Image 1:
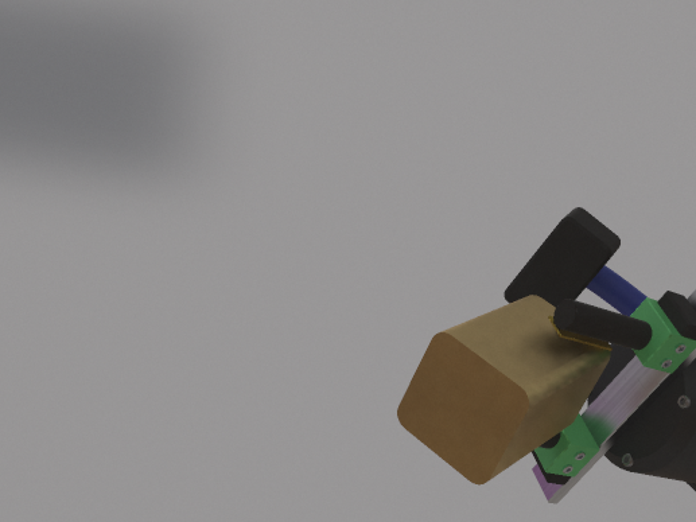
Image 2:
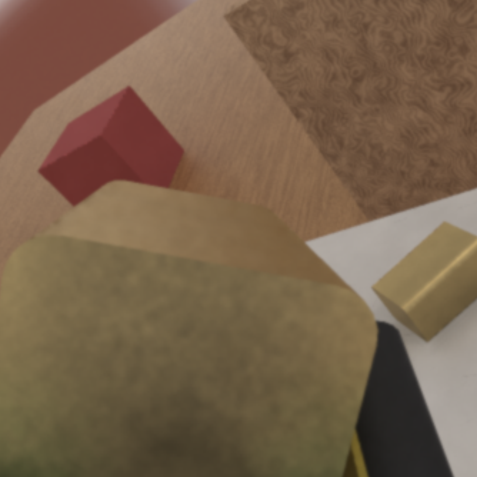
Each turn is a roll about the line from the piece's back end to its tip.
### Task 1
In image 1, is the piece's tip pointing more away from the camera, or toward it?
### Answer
toward
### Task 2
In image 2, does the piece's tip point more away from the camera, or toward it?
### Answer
away
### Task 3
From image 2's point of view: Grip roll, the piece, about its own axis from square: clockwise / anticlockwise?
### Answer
clockwise
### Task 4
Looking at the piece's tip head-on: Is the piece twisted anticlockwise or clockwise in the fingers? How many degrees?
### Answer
anticlockwise, 10°
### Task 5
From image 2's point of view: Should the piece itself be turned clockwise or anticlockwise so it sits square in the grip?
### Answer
anticlockwise
